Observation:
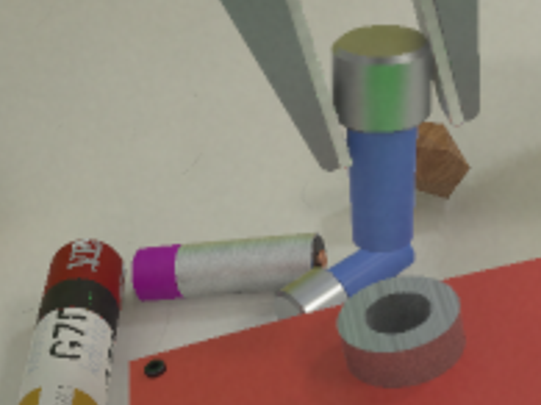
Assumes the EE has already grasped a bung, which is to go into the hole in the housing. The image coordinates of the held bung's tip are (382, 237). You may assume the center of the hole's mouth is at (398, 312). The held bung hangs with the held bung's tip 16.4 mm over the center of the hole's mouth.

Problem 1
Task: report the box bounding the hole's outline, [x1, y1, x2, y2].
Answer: [364, 291, 431, 334]

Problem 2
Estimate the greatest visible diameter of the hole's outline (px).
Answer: 68 px

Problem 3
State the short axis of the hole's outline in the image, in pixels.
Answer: 40 px

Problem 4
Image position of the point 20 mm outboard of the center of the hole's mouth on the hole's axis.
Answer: (380, 219)

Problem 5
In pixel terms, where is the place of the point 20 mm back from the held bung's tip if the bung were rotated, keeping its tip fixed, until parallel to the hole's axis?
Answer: (363, 136)

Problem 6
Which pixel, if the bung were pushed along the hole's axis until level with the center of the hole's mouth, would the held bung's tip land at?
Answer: (397, 312)

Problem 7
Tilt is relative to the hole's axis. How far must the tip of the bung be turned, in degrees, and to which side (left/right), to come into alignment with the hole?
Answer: 9 degrees, right

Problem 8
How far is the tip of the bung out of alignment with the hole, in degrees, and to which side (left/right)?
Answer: 9 degrees, left

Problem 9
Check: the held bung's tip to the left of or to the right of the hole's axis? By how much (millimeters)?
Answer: 0 mm

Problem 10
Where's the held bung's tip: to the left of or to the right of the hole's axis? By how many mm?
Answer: 0 mm
